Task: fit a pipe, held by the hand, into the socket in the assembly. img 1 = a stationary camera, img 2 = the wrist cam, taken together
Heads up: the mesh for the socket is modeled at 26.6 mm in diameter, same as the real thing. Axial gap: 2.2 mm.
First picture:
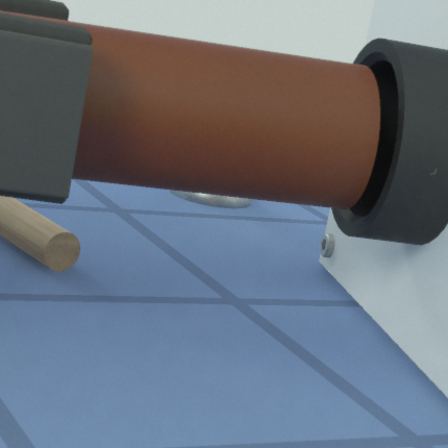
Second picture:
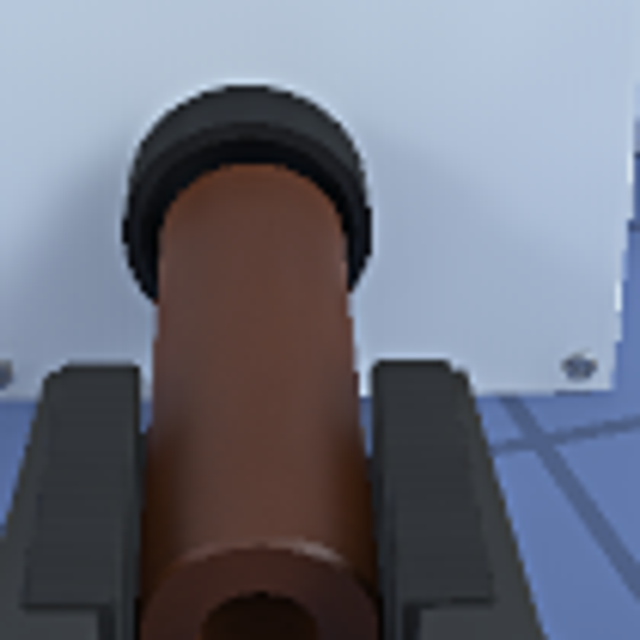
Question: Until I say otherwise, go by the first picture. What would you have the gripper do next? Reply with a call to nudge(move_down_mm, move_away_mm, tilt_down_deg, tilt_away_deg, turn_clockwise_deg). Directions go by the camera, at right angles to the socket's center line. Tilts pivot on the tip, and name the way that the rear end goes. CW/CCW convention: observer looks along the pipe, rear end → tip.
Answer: nudge(-0.2, 0.6, -1, 0, 0)
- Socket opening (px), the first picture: (363, 137)
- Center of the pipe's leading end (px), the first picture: (352, 137)
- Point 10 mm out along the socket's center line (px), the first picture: (307, 129)
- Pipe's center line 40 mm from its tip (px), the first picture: (115, 106)
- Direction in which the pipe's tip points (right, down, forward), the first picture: [0.95, 0.09, 0.29]
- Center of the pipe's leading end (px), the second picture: (252, 244)
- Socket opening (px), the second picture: (247, 236)
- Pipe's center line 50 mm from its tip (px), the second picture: (256, 470)
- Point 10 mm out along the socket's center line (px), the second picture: (247, 272)
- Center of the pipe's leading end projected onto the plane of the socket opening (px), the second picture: (252, 237)
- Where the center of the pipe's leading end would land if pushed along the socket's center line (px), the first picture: (364, 139)
